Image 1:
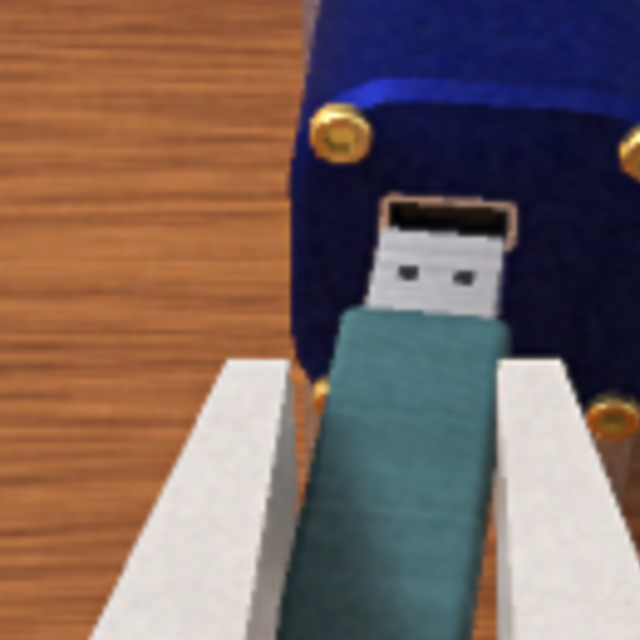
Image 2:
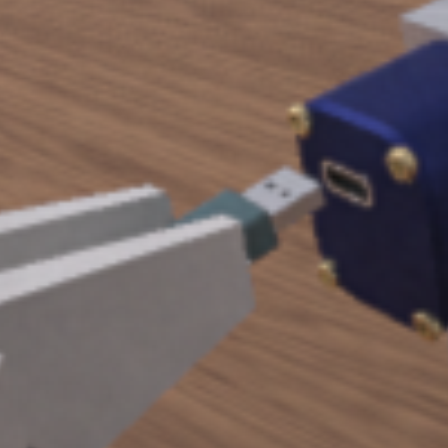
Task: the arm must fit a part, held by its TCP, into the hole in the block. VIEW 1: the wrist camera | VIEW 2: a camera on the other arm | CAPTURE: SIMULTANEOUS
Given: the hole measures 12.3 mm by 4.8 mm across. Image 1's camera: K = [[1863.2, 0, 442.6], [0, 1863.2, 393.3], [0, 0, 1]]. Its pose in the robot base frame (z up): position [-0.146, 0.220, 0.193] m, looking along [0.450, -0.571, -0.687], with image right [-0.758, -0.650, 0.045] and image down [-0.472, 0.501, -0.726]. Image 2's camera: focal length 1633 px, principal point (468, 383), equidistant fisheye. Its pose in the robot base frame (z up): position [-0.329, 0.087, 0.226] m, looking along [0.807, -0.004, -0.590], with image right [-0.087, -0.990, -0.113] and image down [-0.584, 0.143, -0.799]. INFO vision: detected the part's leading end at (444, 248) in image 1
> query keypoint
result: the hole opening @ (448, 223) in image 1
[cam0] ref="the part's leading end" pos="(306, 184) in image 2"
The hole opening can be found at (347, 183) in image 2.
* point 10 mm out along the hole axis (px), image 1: (443, 286)
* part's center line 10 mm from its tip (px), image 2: (263, 211)
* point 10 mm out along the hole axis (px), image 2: (306, 205)
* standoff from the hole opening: 9.1 mm
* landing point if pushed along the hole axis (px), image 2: (343, 164)
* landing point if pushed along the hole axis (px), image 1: (448, 191)

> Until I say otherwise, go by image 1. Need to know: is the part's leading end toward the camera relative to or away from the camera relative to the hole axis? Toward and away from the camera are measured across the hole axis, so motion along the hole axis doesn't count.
toward

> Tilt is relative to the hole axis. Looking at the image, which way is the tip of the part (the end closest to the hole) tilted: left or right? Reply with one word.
right

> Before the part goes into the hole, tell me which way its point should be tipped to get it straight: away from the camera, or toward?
Away

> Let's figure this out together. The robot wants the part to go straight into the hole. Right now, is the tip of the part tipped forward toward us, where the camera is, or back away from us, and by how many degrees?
Forward toward us, 7 degrees.
